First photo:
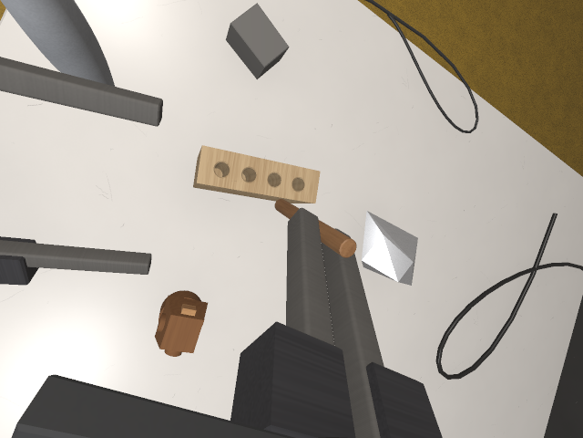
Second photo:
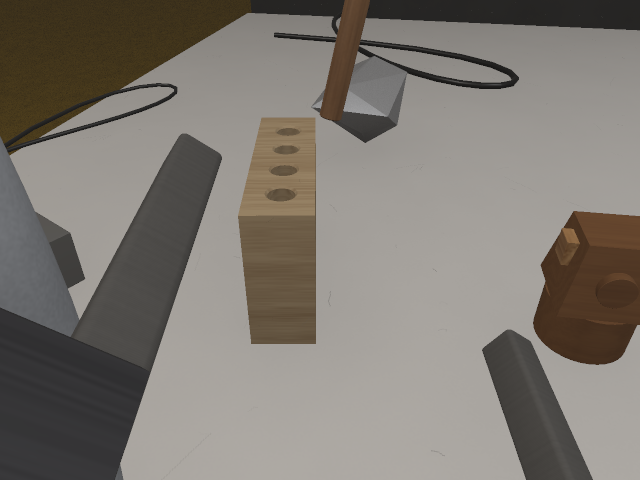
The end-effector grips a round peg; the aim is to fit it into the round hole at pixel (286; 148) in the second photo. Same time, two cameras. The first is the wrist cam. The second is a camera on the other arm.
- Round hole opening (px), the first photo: x=275, y=179
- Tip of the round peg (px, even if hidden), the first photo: x=280, y=205
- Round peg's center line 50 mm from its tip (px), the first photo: x=324, y=233
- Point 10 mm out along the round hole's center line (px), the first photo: x=280, y=178
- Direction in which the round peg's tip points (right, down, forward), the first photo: [-0.40, -0.28, 0.88]
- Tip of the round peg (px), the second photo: x=330, y=117
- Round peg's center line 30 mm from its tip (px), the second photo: x=352, y=21
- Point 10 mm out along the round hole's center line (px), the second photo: x=285, y=120
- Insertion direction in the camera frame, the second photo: [0.00, 0.82, 0.57]
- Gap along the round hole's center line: 9.9 mm
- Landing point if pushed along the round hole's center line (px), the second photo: x=329, y=145
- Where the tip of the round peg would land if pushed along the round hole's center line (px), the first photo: x=275, y=204
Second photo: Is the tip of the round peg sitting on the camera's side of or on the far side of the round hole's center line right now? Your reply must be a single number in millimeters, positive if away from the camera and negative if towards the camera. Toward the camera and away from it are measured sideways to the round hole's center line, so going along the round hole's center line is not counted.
2.0
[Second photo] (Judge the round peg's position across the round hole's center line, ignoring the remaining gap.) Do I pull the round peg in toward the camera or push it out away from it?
Pull it in toward the camera, 2.0 mm.
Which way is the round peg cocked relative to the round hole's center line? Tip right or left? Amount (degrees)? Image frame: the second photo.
Left, 13 degrees
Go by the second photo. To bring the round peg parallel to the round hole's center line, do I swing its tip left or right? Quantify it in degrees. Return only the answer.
Right, 13 degrees
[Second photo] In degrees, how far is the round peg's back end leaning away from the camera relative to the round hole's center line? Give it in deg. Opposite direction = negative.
5
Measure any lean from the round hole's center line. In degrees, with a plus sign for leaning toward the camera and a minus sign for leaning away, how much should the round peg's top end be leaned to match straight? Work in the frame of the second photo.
+5°
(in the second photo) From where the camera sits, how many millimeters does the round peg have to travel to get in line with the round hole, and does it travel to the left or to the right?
14.8 mm, to the left
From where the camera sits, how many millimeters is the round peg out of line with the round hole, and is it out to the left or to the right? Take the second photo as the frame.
14.8 mm, to the right
